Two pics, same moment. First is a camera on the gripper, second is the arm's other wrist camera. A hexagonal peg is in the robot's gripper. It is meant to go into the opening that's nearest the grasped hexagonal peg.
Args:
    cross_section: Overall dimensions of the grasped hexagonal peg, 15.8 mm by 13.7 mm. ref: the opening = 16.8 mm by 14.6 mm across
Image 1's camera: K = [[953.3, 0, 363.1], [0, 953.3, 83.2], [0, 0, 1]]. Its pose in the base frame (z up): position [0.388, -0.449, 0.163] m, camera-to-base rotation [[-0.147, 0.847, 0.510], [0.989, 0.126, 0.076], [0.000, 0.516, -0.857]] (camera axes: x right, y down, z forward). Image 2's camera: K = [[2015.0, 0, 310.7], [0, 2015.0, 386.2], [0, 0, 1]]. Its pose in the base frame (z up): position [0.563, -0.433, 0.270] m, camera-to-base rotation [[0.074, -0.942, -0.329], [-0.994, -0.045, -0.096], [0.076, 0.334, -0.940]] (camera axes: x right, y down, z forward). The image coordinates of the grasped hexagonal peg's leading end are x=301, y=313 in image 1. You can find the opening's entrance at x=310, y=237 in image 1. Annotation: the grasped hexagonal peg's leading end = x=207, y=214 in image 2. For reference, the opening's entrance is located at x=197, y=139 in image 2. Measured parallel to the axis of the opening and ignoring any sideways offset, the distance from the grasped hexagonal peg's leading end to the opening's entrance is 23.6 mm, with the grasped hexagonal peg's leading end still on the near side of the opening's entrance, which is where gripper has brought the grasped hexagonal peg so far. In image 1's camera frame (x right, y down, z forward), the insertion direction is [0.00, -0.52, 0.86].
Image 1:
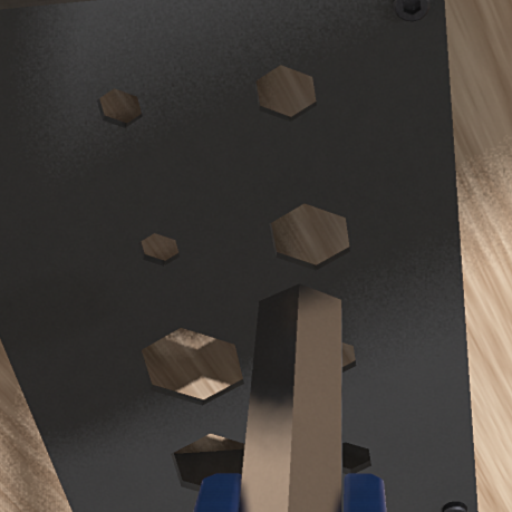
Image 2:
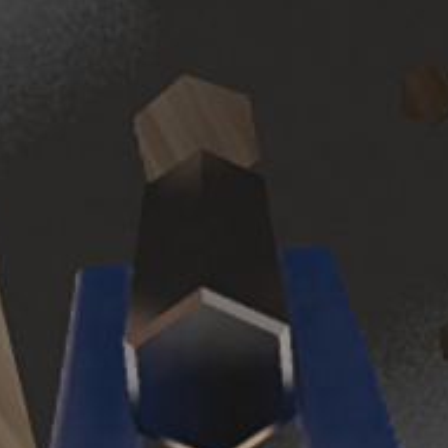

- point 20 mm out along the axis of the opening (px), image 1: x=304, y=312
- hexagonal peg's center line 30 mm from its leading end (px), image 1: x=293, y=471
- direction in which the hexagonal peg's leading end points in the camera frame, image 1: [-0.02, -0.56, 0.83]
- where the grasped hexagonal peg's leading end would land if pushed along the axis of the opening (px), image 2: x=202, y=166
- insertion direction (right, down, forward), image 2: [-0.08, -0.33, 0.94]
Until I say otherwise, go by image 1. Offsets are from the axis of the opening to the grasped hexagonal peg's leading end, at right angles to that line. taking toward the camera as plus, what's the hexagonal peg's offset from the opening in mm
+3.4 mm
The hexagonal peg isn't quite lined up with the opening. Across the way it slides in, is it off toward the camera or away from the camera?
toward
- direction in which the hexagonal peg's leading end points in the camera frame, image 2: [-0.05, -0.29, 0.96]
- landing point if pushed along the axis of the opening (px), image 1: x=308, y=223
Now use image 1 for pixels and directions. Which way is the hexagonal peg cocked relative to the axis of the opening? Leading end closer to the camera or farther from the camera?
closer
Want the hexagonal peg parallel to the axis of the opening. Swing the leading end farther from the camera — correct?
yes
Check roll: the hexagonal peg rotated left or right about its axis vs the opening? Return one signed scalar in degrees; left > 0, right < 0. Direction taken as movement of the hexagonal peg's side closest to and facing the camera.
-6
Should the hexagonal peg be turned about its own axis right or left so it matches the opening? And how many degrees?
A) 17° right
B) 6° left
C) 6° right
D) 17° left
B
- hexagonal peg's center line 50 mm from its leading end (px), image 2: x=209, y=329
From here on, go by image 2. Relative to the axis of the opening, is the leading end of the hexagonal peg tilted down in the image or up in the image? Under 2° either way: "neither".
down
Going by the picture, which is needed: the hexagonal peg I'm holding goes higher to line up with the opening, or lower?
higher
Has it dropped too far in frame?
Yes
